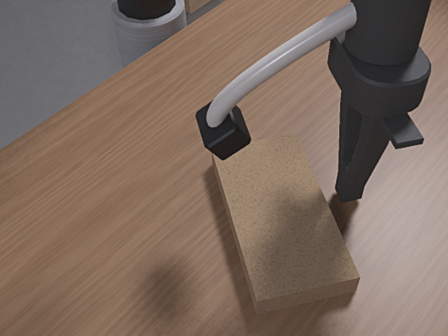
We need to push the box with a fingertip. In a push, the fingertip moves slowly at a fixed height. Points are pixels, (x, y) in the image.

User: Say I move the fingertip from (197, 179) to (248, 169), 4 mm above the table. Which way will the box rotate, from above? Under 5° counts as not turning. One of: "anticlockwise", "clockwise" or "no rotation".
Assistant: clockwise

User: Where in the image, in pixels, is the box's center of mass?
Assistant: (278, 214)

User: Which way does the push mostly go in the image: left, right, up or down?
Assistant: right
